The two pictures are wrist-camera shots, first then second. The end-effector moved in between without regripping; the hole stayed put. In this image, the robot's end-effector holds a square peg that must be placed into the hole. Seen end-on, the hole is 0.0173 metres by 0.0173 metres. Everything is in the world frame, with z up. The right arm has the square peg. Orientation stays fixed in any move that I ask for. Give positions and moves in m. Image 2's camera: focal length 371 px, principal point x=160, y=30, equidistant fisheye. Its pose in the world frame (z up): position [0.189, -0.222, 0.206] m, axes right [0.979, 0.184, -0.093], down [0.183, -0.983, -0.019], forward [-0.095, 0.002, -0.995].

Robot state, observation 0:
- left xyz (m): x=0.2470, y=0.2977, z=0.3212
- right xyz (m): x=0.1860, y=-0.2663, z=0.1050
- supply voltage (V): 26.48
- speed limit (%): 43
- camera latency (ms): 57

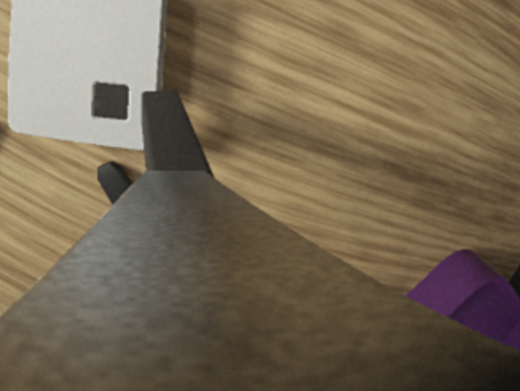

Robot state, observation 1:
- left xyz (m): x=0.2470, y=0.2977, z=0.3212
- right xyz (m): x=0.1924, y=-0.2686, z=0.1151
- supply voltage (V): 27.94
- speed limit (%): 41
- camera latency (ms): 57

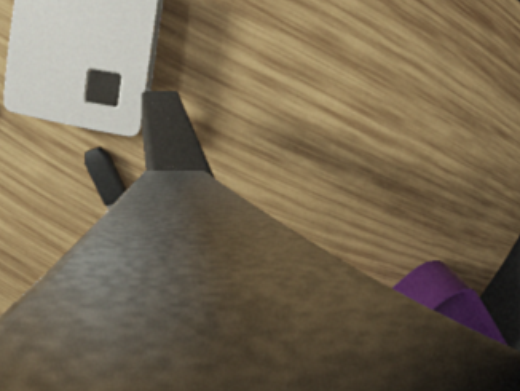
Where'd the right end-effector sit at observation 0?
x=0.1860, y=-0.2663, z=0.1050
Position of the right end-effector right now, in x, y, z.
x=0.1924, y=-0.2686, z=0.1151
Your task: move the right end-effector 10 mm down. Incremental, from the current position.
x=0.0000, y=0.0000, z=-0.0100
